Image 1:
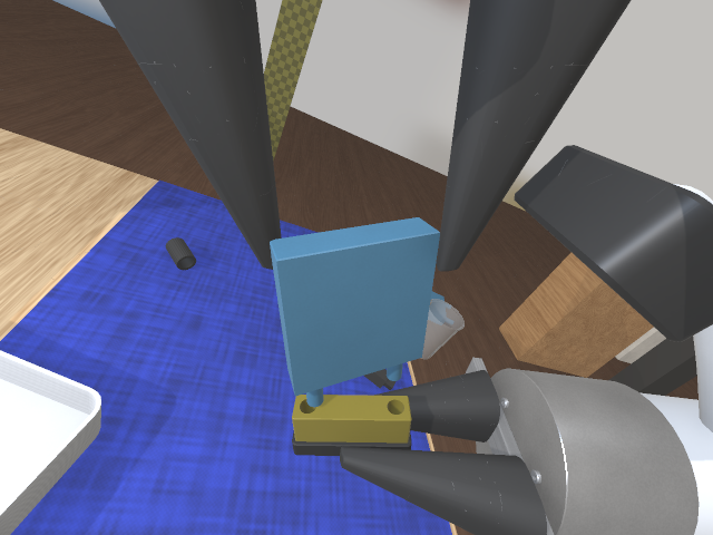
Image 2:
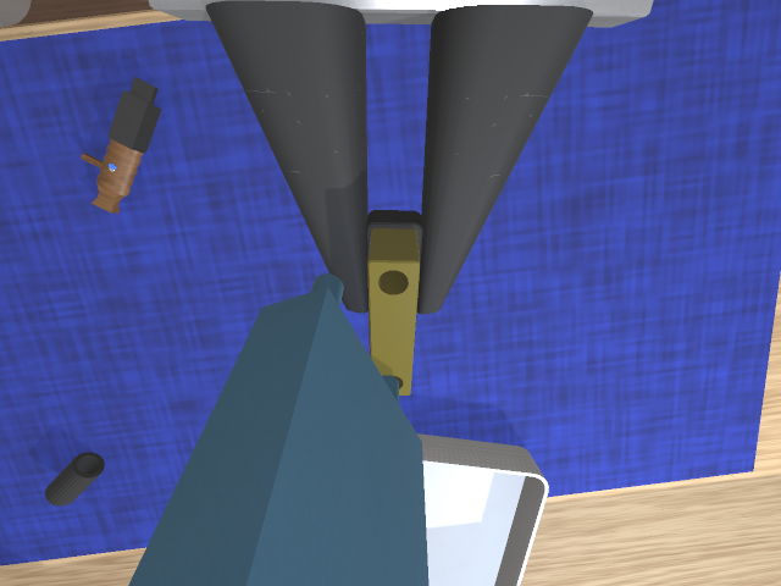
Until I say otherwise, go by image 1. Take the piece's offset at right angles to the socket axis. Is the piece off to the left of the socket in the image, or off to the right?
It's off to the right.
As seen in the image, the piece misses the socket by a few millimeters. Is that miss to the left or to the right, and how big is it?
To the right, 1.8 mm
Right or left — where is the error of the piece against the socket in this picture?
Right
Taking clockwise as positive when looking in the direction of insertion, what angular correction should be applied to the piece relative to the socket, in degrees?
22°
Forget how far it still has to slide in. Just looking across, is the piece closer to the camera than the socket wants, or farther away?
farther away
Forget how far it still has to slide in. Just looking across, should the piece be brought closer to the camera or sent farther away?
closer
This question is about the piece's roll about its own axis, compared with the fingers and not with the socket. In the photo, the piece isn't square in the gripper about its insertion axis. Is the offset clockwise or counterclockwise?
Counterclockwise
